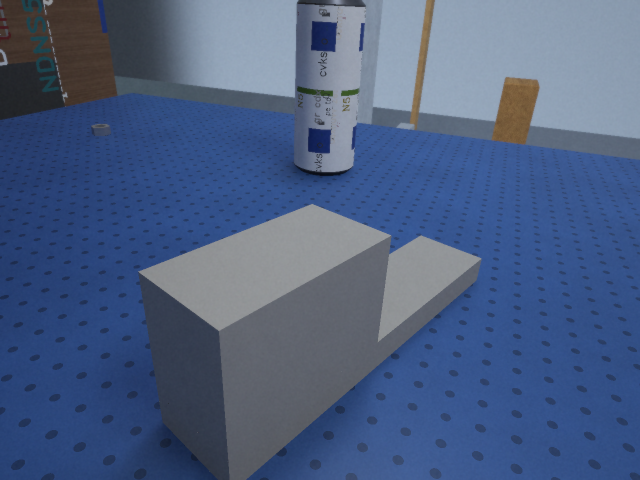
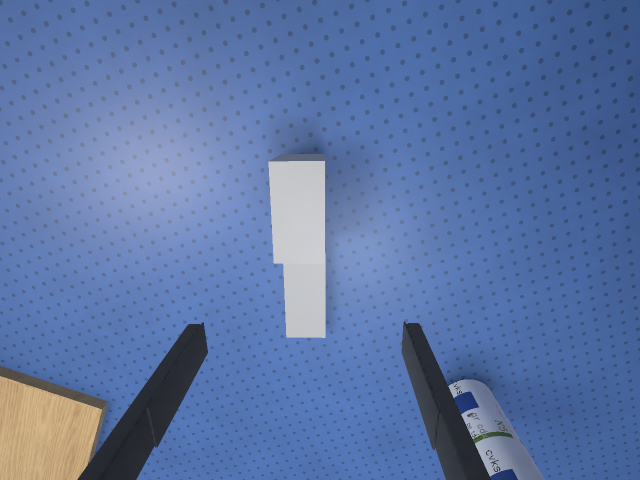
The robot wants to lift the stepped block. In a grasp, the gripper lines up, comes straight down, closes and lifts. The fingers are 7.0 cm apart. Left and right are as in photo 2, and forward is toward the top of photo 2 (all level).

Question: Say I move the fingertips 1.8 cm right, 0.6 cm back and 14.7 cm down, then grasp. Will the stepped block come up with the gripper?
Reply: No

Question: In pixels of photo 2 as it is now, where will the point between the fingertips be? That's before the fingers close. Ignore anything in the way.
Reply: [340, 231]

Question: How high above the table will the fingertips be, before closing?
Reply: 3.6 cm

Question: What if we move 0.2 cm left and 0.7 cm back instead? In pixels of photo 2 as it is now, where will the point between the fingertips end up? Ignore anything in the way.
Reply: [298, 352]

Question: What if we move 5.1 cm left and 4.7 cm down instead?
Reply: [207, 279]

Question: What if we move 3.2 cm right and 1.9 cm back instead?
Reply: [389, 382]

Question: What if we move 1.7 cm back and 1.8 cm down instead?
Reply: [307, 345]

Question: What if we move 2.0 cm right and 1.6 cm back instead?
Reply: [358, 374]

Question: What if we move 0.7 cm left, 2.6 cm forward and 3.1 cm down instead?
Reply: [290, 240]

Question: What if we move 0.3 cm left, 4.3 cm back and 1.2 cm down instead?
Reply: [300, 405]

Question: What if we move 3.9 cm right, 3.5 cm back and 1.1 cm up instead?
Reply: [411, 439]
